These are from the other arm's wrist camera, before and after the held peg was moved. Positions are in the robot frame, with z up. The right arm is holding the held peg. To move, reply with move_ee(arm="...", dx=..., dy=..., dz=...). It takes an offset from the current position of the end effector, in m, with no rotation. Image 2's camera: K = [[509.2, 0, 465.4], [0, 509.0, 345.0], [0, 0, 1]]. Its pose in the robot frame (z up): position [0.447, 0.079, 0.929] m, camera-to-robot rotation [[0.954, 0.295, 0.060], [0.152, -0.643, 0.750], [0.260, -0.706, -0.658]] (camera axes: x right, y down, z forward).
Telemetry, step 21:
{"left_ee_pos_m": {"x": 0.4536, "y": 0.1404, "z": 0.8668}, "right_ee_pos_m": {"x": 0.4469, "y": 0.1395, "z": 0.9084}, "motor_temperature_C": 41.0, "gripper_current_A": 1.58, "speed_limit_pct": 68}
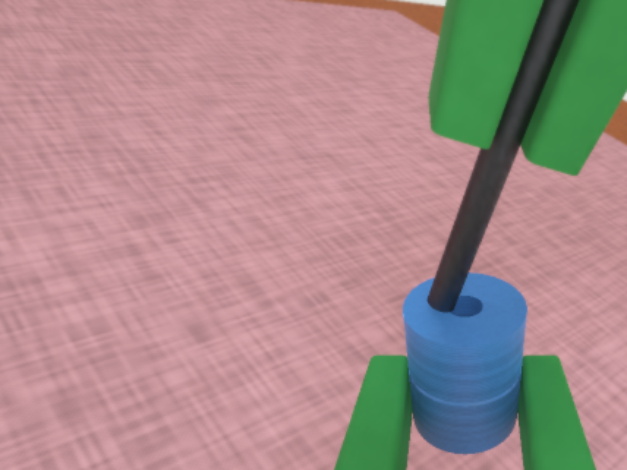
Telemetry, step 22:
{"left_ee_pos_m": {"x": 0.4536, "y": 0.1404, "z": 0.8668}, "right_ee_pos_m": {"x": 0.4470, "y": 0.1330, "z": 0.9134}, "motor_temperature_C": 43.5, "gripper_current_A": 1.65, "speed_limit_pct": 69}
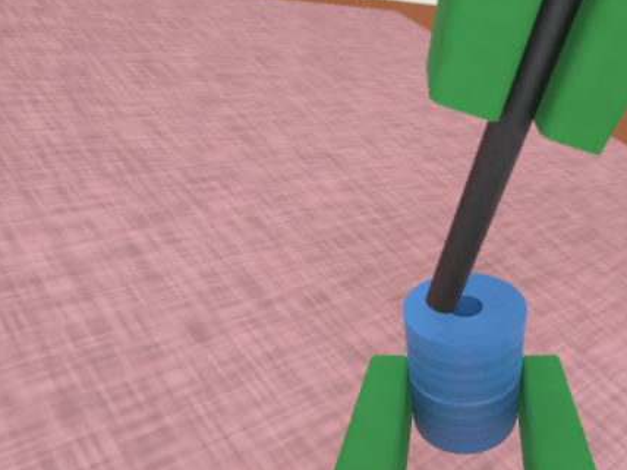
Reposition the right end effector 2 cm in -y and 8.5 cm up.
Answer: move_ee(arm="right", dx=0.0000, dy=-0.0200, dz=0.0850)
